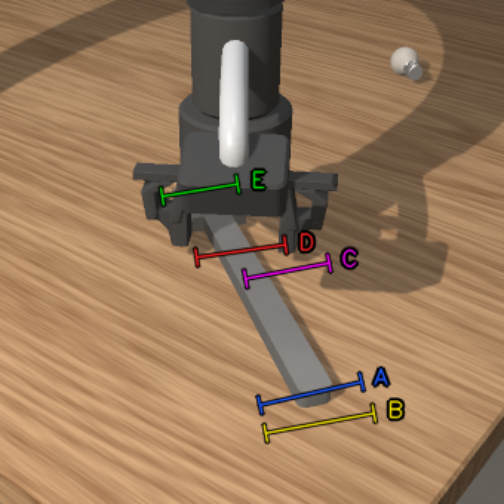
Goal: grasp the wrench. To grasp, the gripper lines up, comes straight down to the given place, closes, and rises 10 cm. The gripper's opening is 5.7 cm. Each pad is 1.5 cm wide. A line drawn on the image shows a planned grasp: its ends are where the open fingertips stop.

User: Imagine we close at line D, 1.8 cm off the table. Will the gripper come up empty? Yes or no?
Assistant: Yes
